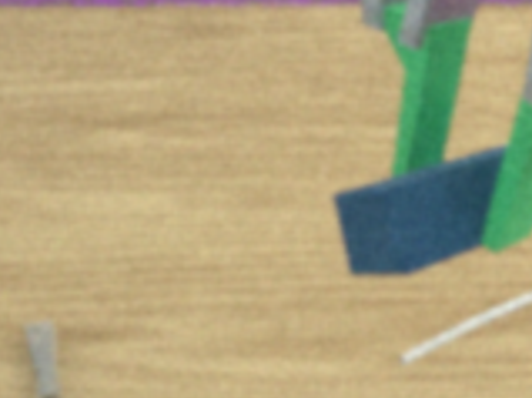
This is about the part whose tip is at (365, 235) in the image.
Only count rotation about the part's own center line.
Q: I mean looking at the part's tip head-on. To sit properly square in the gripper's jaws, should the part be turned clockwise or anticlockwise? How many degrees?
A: Clockwise, 30.4°

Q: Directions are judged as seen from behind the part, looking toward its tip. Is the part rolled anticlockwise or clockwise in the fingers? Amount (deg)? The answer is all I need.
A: Clockwise, 30.4°

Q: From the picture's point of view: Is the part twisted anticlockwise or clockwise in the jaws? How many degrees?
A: Anticlockwise, 30.4°
